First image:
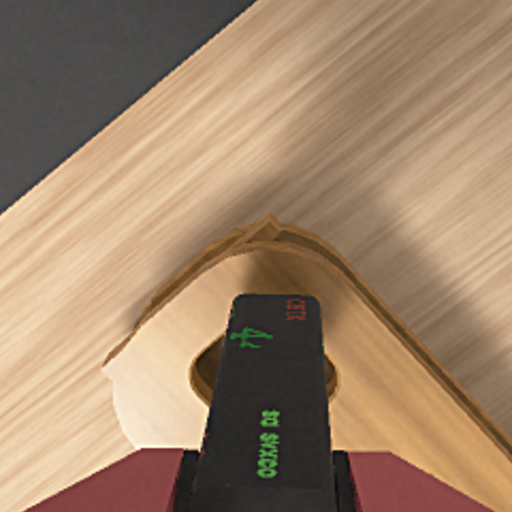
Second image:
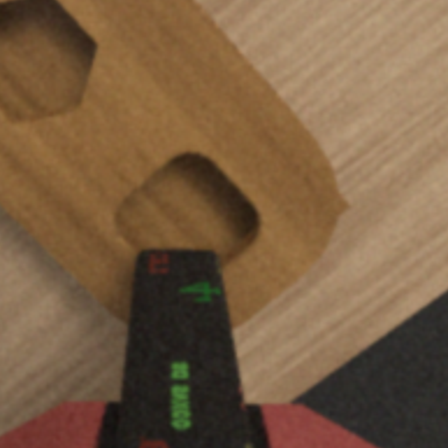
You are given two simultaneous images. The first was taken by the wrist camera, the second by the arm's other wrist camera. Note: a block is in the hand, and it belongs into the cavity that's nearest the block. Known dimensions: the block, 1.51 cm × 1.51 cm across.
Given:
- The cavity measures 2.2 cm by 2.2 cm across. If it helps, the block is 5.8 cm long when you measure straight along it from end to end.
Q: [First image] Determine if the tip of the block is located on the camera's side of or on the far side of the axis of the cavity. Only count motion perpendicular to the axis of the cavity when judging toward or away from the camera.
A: camera's side
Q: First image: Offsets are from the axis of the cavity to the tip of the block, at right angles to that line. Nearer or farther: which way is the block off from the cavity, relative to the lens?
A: Nearer
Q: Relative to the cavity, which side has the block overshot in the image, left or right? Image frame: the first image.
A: Right
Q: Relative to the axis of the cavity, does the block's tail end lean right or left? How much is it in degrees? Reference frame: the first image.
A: left, 0.7 degrees
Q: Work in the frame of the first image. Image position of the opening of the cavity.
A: x=264, y=378
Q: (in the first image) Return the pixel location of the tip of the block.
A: x=275, y=336
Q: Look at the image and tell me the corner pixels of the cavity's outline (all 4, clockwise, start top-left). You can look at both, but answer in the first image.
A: x=178, y=373, x=268, y=296, x=350, y=382, x=260, y=455
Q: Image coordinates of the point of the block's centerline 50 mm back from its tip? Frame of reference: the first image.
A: x=265, y=505
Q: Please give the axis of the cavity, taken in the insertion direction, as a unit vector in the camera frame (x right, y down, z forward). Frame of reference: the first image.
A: [0.01, -0.23, 0.97]
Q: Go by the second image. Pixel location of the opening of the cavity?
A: x=188, y=224
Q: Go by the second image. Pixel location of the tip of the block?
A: x=177, y=288
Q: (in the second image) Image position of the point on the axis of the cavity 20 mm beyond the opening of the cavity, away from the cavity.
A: x=189, y=264
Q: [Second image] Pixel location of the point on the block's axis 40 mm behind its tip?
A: x=180, y=408
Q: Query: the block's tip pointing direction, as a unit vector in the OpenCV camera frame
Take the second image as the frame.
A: [-0.03, -0.26, 0.97]
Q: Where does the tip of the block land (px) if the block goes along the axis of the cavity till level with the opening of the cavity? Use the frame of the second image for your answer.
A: x=177, y=276
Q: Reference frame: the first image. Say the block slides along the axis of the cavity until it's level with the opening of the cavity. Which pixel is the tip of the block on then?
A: x=276, y=324
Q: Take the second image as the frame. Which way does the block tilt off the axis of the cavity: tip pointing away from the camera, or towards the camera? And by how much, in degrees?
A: away, 0.5 degrees
